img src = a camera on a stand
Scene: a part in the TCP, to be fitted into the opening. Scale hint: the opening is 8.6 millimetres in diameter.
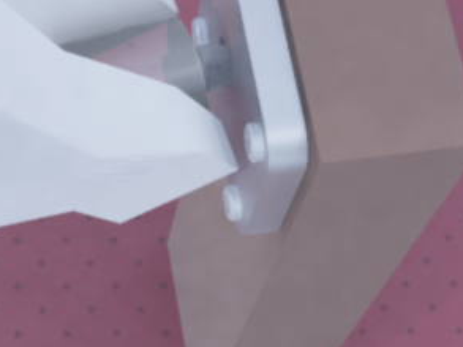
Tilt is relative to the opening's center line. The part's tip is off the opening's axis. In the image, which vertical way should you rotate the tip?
Down
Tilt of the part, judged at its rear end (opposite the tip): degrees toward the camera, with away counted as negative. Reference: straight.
5°
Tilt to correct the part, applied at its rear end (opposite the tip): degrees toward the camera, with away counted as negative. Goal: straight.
-5°
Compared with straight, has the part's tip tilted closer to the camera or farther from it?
Farther from the camera.
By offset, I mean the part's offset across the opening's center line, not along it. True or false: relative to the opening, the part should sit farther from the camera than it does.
True
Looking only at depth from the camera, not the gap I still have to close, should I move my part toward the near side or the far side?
Toward the far side.
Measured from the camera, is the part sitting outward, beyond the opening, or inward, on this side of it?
Inward
